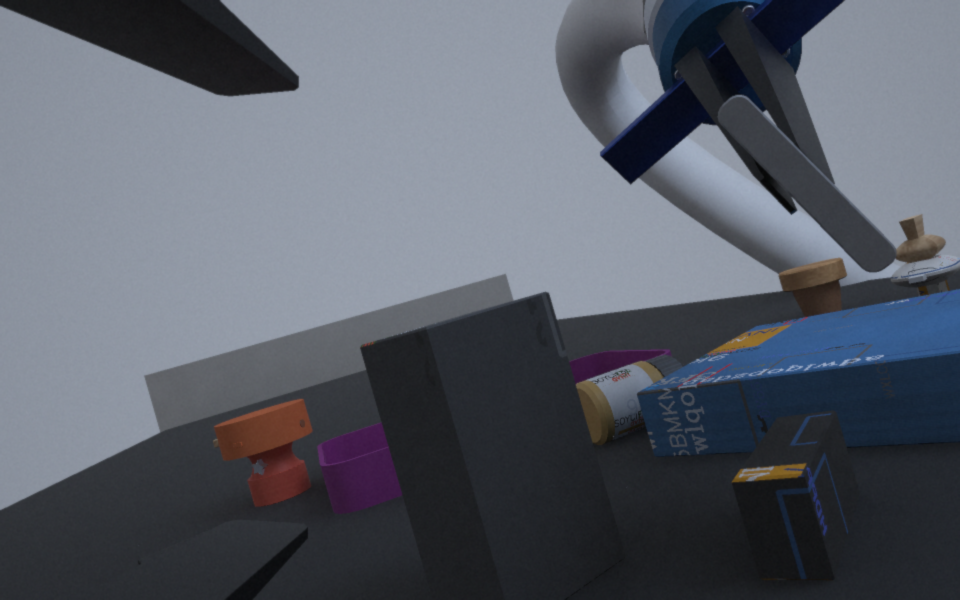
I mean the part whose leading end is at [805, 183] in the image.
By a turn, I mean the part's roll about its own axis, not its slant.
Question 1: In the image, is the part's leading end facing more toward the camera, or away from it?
Toward
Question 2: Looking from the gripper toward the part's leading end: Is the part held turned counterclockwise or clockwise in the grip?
Clockwise
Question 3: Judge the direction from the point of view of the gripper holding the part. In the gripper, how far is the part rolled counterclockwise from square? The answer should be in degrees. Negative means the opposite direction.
-3
